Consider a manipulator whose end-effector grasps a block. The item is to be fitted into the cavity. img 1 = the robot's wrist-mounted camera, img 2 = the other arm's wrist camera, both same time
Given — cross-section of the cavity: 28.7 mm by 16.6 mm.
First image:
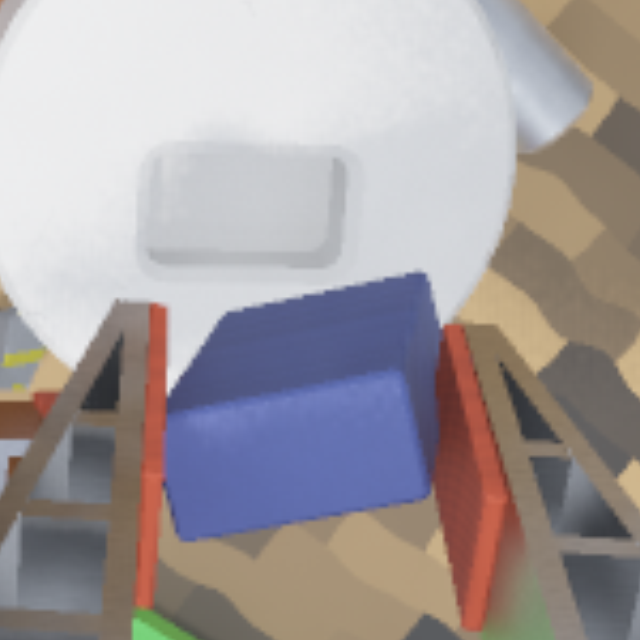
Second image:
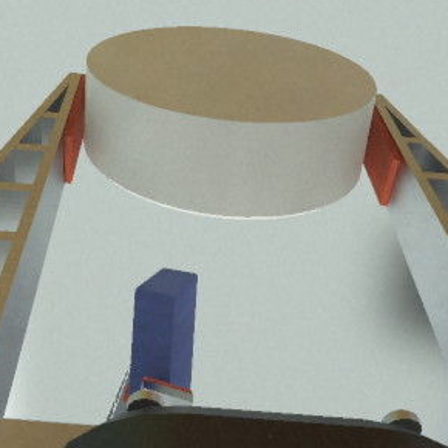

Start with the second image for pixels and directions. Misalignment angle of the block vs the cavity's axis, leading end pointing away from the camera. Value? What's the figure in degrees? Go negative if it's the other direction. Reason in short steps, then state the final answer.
Leading end at (167, 280)
30 mm back along its center line: (162, 374)
If it were straight, that would be at (161, 355)
The difference has a component of 22.4 px nearer to the camera
At about 2.29 px/mm, that's 22.4 / 2.29 = 9.8 mm
Its back end leans asin(9.8 / 30) = 19° that way, so its leading end points further from the camera
Answer: +19
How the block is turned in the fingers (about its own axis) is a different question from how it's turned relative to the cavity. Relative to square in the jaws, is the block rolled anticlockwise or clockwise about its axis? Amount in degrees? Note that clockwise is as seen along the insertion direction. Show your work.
Across its leading end, its midline runs from (150, 277) to (185, 283)
Square in the fingers, that would run from (149, 278) to (186, 281)
So it's rolled about 19° anticlockwise
Answer: anticlockwise, 19 deg
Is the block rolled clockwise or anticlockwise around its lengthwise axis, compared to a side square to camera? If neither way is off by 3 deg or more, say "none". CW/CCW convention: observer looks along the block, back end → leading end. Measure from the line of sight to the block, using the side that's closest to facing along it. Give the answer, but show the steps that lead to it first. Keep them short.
Across its leading end, its midline runs from (150, 277) to (185, 283)
Square to the camera, that would run from (149, 278) to (186, 281)
So it's rolled about 18° anticlockwise
Answer: anticlockwise
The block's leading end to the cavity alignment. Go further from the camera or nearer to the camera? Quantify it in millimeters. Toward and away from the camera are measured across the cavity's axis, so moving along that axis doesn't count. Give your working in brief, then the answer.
The second image: leading end at (167, 280), cavity at (195, 145)
The first image: leading end at (334, 342), cavity at (250, 214)
Let g be the gap along the axis, d the offset away from the second image's camera, and s the offset to the right in the second image
s ≈ -4.6 mm
In the second image it looks 43.2 mm out along the axis: 0.9 g - 0.43 d - 0.01 s = 43.2
In the first image it looks 18.1 mm out along the axis: 0.29 g + 0.64 d - 0.71 s = 18.1
Solving: g = 48.5 mm, d = 1.2 mm
Answer: nearer, 1.2 mm
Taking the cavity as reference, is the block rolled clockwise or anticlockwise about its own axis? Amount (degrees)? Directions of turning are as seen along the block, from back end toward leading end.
anticlockwise, 18 deg
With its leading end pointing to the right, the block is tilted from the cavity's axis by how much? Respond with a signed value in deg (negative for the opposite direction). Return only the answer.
-2
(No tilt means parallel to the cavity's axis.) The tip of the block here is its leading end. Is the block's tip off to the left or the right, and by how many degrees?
The left, 2°
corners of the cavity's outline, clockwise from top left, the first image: (153, 154), (352, 159), (343, 272), (147, 268)
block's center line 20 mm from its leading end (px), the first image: (316, 388)
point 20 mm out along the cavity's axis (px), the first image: (278, 247)
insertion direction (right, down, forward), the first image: [-0.12, -0.26, 0.96]
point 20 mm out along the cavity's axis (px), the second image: (189, 205)
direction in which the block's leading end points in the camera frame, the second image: [0.06, -1.00, -0.01]
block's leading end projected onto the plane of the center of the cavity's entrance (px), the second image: (179, 142)
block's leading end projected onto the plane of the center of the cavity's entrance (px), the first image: (257, 245)
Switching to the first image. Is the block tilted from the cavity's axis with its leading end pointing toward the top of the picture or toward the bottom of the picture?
down
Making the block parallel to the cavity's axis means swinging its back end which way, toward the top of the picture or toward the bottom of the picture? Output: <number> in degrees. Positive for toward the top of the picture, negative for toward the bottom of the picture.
-2
